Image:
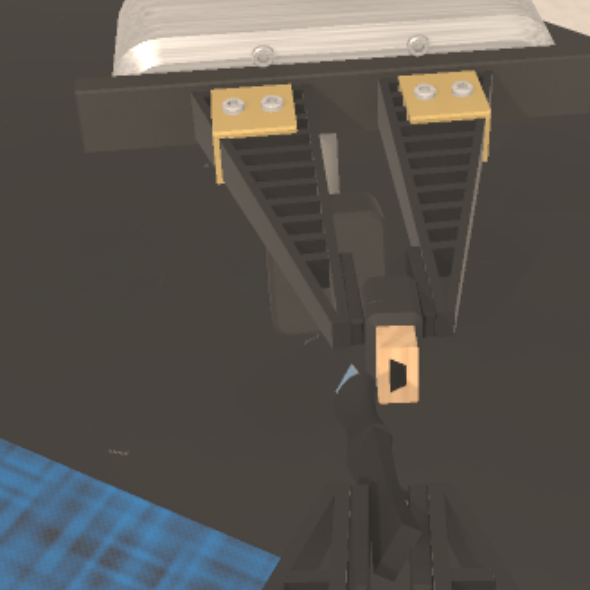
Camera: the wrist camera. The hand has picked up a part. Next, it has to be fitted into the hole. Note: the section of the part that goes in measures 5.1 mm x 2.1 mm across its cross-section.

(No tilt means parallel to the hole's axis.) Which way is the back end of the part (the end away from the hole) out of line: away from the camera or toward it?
Toward it

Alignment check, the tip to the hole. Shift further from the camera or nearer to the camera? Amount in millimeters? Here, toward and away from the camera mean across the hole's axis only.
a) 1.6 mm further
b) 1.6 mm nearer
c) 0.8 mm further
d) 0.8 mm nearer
c

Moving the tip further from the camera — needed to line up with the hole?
Yes

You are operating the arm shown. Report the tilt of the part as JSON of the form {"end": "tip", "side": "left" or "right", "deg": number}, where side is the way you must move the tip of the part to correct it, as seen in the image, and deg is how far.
{"end": "tip", "side": "right", "deg": 6}

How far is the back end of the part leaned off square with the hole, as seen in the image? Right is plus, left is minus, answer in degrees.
6°

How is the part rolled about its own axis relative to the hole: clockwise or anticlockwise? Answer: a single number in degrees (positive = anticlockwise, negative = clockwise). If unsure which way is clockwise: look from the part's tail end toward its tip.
-30

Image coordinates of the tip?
(349, 379)

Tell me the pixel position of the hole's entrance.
(398, 375)

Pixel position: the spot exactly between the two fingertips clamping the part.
(389, 501)

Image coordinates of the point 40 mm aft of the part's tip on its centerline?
(390, 527)

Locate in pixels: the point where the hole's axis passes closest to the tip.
(398, 379)

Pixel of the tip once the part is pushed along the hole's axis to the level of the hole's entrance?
(349, 376)

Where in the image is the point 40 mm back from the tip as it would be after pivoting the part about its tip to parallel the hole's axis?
(358, 553)
